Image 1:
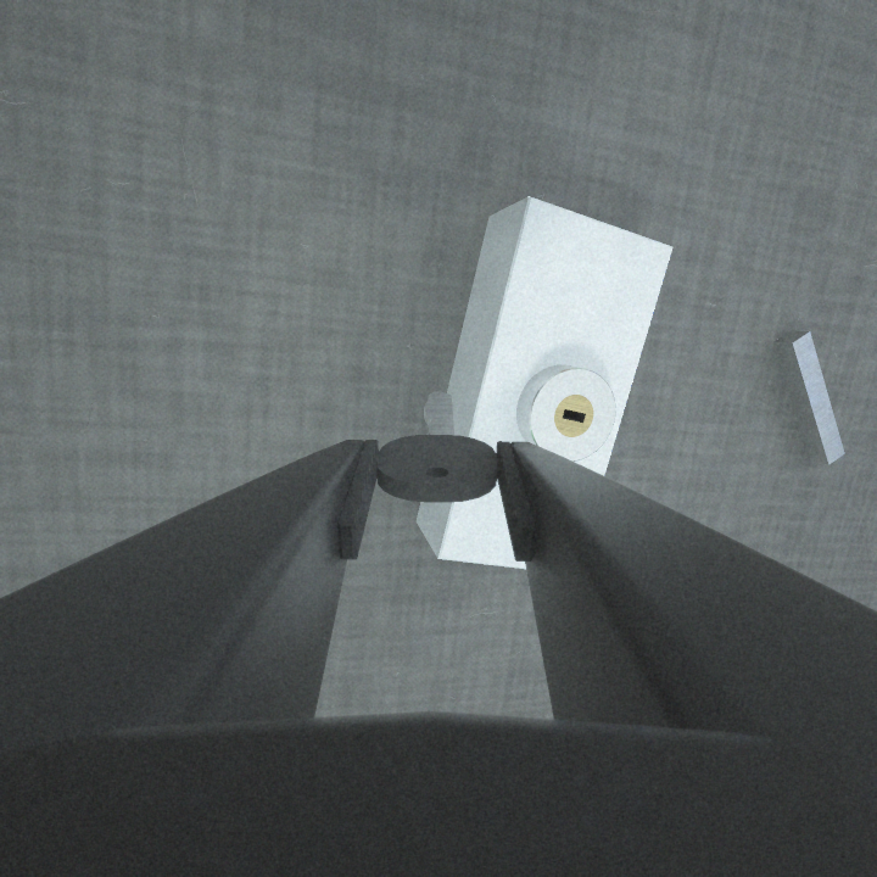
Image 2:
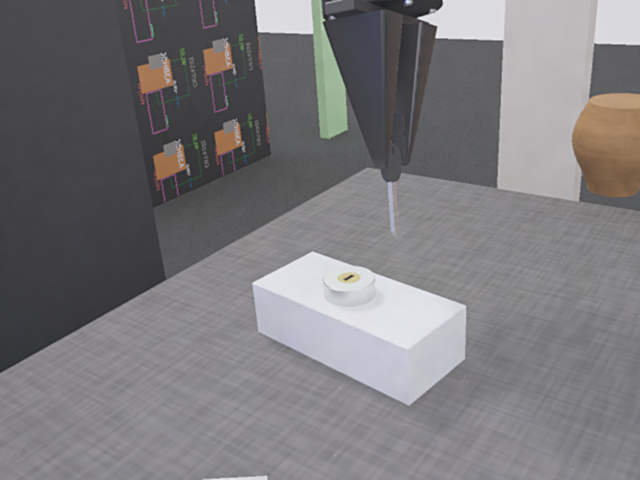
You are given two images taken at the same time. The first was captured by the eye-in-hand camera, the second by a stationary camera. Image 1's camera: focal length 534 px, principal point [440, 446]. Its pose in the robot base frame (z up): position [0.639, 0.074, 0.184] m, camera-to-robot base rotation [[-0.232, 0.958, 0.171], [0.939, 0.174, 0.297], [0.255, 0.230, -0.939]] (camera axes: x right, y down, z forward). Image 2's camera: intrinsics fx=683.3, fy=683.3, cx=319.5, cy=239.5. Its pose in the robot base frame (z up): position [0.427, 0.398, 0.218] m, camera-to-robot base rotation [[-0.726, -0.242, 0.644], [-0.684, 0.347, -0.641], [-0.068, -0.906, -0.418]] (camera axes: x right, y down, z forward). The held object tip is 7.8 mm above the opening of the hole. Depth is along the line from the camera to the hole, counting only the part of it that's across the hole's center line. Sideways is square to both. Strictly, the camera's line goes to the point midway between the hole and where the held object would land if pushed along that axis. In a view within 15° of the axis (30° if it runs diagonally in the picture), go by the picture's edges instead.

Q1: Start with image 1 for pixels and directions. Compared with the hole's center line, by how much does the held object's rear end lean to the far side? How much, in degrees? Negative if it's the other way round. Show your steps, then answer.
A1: Tip at [438, 396]
50 mm back along its center line: [437, 484]
If it were straight, that would be at [511, 437]
The difference has a component of 44.7 px to the near side
At about 5.38 px/mm, that's 44.7 / 5.38 = 8.3 mm
Its rear end leans asin(8.3 / 50) = 10° that way, so its tip points to the far side
Answer: -10
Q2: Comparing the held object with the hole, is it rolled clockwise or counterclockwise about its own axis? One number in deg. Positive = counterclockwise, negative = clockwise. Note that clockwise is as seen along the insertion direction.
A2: 14
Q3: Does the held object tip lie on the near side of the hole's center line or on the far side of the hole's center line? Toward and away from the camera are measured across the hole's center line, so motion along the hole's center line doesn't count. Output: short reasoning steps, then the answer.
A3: Image 1: tip at [438, 396], hole at [574, 416]
Image 2: tip at [395, 235], hole at [348, 277]
Let g be the gap along the axis, d the offset away from image 1's camera, and s the offset downward in image 1
s ≈ 9.6 mm
In image 1 it looks -33.9 mm out along the axis: 0.51 g + 0.86 d - 0.05 s = -33.9
In image 2 it looks 22.9 mm out along the axis: 0.88 g - 0.29 d + 0.37 s = 22.9
Solving: g = 7.7 mm, d = -43.4 mm
Answer: near side
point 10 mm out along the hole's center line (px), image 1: [591, 422]
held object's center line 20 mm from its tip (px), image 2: [393, 201]
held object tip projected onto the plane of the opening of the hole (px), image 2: [396, 247]
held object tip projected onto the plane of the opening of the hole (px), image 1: [430, 392]
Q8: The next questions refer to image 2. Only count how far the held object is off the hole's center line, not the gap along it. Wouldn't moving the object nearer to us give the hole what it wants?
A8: Yes
